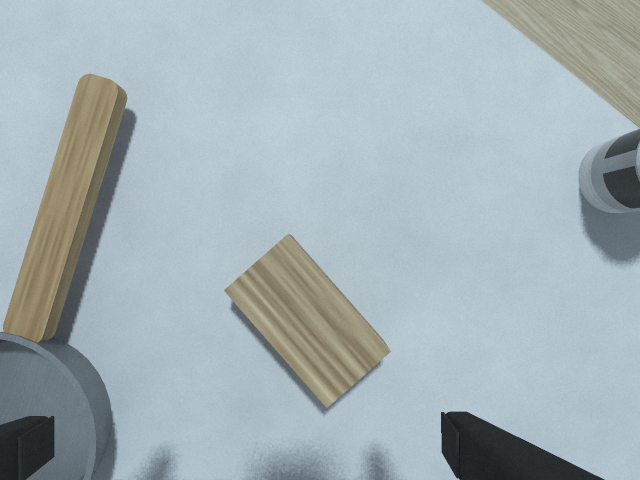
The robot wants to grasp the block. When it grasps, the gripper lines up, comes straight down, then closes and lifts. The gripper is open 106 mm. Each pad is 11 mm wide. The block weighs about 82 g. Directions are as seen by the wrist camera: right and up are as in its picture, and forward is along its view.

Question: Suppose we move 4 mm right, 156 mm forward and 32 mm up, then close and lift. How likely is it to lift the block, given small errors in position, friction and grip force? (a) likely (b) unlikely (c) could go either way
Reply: c

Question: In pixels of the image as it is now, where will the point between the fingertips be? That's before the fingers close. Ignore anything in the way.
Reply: [292, 278]

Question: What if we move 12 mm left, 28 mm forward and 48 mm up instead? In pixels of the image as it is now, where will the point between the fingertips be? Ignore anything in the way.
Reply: [221, 257]
